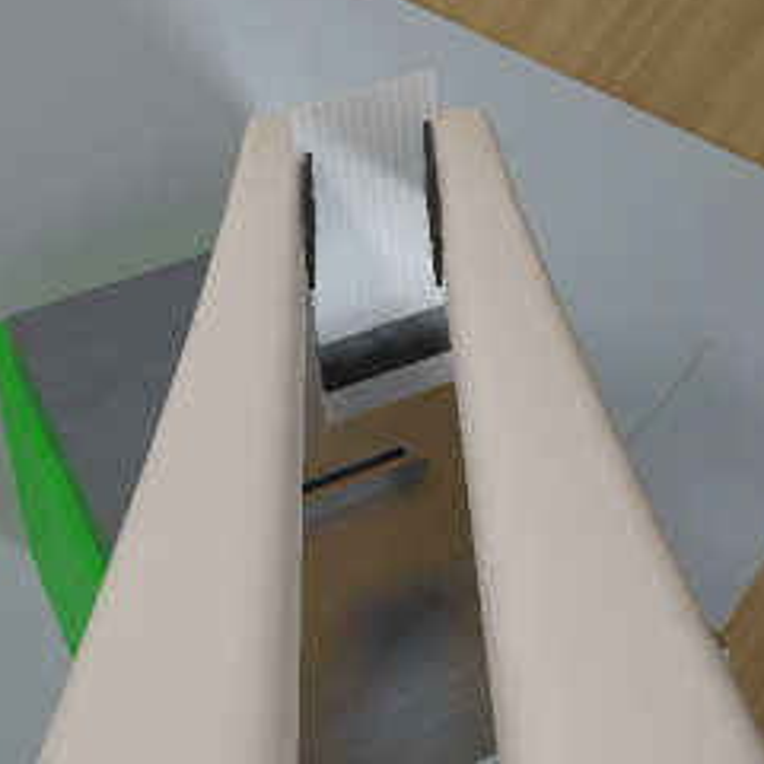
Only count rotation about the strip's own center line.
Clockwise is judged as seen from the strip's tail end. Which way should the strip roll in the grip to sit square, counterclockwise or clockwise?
Clockwise
